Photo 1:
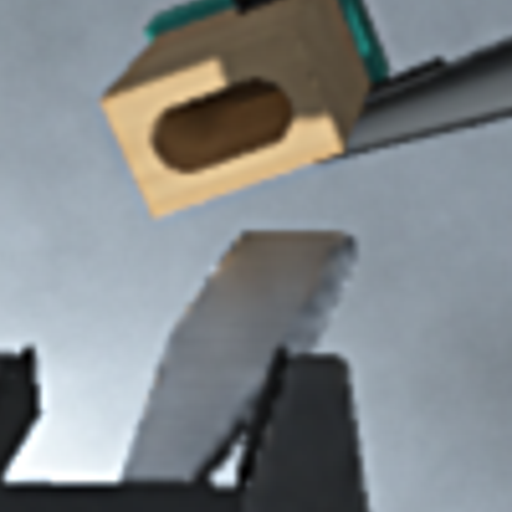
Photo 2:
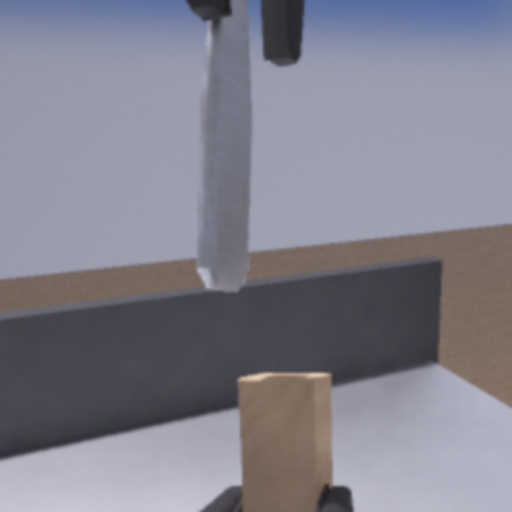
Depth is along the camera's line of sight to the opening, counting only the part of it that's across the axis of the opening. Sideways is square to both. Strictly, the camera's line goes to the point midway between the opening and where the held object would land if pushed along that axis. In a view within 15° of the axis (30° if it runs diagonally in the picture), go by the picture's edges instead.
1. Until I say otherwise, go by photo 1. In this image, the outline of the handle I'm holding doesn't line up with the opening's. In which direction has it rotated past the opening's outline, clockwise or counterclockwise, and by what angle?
Clockwise, 20.4°.
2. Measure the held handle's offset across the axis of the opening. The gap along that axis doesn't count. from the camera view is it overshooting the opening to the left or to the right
to the right
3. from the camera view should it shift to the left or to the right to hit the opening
to the left
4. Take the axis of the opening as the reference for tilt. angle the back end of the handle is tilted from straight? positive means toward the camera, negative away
+2.7°
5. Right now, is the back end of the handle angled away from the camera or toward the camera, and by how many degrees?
Toward the camera, 2.7 degrees
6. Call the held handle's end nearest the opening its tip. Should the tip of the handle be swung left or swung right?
It should be swung left.
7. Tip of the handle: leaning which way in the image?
Right
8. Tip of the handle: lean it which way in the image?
Left
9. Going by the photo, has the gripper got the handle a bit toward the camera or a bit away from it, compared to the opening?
A bit away from the camera, 2.1 mm.
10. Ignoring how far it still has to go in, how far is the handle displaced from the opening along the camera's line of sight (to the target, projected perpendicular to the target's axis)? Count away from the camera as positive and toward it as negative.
+2.1 mm
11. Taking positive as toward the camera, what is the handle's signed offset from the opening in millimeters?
-2.1 mm
